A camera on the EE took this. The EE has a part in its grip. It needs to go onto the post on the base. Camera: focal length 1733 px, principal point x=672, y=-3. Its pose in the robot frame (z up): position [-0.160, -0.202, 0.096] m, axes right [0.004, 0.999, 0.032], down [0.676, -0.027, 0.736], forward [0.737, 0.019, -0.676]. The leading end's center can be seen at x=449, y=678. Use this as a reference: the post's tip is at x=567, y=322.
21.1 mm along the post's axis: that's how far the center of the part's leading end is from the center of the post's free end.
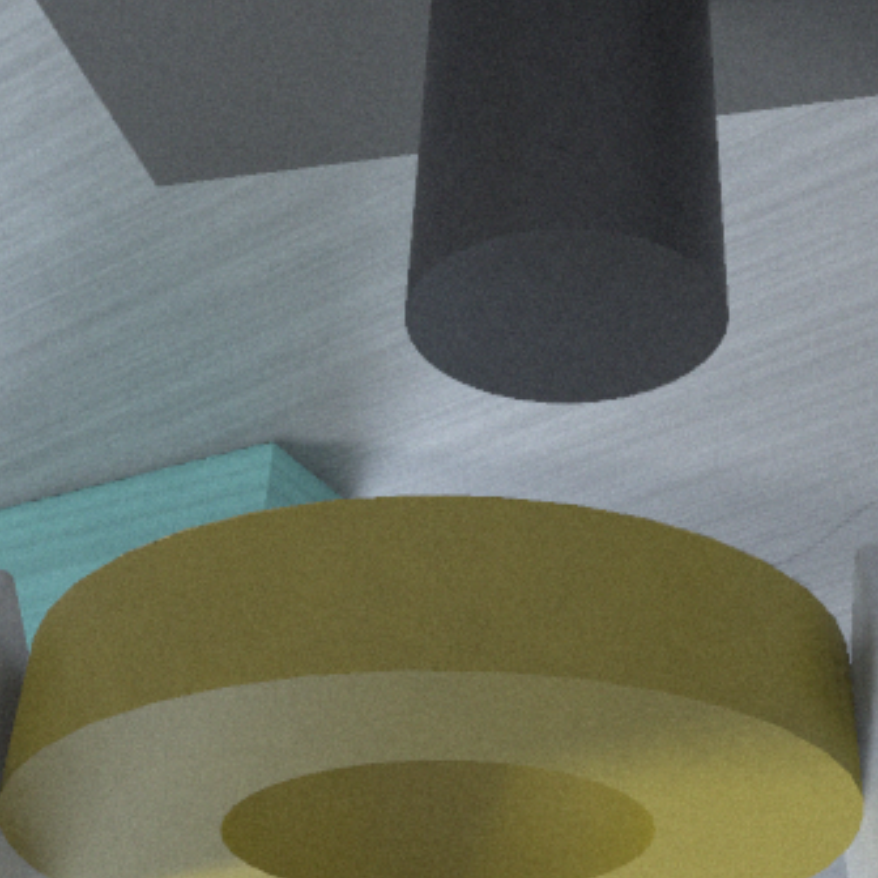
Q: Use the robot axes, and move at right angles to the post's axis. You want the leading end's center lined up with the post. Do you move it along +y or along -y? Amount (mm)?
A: 6 mm +y

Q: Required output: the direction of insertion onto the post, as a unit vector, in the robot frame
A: [0.00, 0.00, -1.00]

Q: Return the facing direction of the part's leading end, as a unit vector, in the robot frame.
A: [0.00, 0.00, -1.00]

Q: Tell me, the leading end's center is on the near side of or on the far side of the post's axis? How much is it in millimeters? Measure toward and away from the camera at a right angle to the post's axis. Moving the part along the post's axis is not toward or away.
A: 2 mm to the far side

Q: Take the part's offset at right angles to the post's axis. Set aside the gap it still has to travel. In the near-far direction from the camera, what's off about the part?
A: It's too far from the camera.

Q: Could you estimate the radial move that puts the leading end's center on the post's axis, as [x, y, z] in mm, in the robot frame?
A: [-1.1, 6.2, 0.0]

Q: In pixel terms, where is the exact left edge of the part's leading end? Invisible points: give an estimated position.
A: x=40, y=678

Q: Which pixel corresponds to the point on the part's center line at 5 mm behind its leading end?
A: x=443, y=775

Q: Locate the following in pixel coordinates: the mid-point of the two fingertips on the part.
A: x=448, y=714

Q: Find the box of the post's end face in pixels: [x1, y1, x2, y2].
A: [406, 229, 728, 403]

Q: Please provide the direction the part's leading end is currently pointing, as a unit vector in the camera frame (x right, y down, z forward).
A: [-0.03, -0.74, 0.68]

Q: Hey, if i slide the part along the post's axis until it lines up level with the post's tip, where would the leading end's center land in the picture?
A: x=467, y=334
